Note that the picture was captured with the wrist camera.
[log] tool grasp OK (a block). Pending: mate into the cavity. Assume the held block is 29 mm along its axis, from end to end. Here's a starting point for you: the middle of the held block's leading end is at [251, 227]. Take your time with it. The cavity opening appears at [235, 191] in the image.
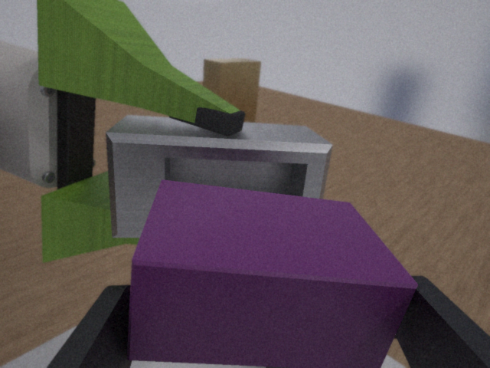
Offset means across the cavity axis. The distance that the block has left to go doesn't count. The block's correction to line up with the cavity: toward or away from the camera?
Away
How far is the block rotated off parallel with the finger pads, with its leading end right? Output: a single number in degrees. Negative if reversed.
-3.5
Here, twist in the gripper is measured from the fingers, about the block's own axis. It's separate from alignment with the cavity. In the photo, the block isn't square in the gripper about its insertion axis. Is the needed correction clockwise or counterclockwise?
Counterclockwise
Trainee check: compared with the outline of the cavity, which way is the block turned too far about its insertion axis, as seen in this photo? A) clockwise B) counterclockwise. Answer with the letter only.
A
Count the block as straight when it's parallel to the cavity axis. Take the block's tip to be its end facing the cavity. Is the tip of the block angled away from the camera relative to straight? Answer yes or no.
no
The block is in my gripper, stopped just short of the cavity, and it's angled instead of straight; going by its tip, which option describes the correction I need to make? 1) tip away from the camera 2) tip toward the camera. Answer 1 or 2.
1
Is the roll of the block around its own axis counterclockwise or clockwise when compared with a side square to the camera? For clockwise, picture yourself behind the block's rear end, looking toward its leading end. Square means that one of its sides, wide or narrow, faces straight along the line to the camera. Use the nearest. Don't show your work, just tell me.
Clockwise
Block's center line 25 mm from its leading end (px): [267, 304]
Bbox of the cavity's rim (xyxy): [164, 157, 307, 222]
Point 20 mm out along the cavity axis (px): [242, 220]
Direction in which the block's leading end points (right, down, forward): [-0.08, -0.39, 0.92]
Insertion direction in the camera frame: [-0.12, -0.35, 0.93]
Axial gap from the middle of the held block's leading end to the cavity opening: 29.4 mm
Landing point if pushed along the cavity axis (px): [239, 183]
